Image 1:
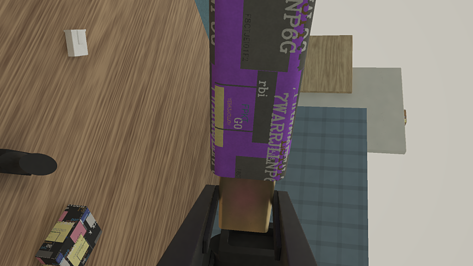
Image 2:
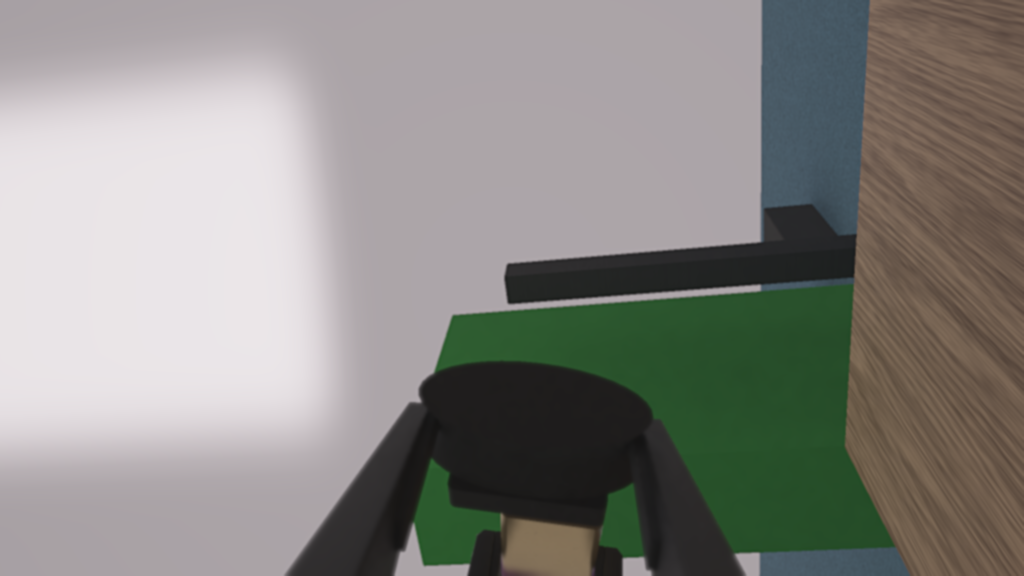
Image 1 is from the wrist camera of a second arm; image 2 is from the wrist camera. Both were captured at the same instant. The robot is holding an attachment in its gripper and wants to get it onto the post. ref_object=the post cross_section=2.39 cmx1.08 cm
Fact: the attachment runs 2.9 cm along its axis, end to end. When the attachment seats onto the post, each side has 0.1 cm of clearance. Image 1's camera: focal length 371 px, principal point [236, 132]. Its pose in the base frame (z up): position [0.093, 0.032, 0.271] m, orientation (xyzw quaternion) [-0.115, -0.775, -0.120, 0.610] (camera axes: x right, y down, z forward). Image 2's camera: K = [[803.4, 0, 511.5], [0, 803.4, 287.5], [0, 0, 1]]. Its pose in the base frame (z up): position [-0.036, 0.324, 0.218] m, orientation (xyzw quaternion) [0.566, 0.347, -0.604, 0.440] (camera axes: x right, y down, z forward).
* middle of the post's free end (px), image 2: [553, 502]
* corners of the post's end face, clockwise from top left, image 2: [506, 474], [606, 488], [603, 531], [499, 516]
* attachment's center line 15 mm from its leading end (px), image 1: [251, 253]
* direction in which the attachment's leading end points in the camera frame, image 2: [0.00, 0.66, 0.75]
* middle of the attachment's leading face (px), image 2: [531, 474]
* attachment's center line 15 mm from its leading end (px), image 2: [532, 440]
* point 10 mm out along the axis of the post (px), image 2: [555, 481]
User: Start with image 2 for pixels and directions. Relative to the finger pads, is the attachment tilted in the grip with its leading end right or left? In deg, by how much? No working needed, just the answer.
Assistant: 1 deg right
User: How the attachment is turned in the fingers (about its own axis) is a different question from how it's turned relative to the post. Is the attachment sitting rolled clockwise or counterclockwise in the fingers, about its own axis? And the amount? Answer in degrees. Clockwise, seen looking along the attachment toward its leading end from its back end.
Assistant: 4 deg clockwise
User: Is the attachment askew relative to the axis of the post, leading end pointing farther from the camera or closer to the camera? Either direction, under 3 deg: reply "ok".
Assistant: ok
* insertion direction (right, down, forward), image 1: [0.04, -0.77, -0.63]
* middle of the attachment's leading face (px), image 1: [253, 237]
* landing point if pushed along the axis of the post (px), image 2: [530, 498]
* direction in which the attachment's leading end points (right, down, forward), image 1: [0.04, -0.77, -0.63]
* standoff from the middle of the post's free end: 11.8 mm
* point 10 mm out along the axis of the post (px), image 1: [242, 233]
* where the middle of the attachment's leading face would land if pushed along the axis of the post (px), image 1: [255, 222]
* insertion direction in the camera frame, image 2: [0.00, 0.66, 0.75]
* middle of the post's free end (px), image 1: [243, 221]
